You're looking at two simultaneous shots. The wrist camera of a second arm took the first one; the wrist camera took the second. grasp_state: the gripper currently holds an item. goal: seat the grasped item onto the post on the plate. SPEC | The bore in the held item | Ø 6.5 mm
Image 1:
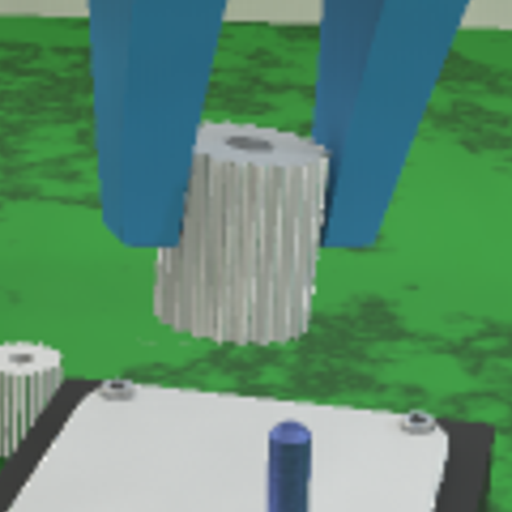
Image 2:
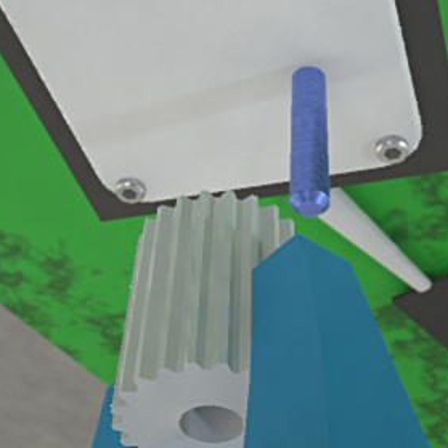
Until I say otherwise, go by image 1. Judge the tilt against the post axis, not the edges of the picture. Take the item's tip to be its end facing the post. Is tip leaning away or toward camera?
toward
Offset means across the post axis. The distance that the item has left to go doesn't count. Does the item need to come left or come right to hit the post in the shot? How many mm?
Right, 8.0 mm
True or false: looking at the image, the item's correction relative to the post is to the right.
True
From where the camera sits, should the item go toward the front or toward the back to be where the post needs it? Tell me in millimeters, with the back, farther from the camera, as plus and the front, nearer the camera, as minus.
-8.9 mm
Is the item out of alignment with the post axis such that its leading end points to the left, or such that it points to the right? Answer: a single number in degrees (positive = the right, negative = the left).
-4
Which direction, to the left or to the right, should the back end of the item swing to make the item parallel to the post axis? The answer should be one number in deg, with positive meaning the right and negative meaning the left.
-4
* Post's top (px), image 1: (290,426)
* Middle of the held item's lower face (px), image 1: (231,317)
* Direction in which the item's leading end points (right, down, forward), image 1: [-0.15, 0.91, 0.38]
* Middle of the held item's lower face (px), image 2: (220,250)
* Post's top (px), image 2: (309,209)
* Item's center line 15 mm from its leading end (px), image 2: (215,356)
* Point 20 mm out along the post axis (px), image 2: (310,342)
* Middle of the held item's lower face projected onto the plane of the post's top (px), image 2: (226,183)
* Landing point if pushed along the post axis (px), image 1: (229,394)
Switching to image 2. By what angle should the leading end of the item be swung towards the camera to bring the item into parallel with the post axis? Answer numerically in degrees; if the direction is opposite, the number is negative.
5
